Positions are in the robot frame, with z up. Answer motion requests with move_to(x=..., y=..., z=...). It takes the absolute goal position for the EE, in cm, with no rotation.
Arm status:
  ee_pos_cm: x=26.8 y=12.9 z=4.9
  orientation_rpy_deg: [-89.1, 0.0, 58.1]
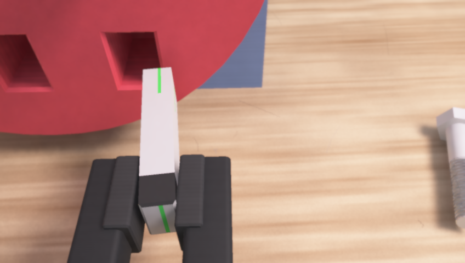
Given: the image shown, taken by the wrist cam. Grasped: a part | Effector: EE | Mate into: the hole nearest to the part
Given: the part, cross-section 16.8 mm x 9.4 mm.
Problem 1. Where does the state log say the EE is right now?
x=26.8 y=12.9 z=4.9
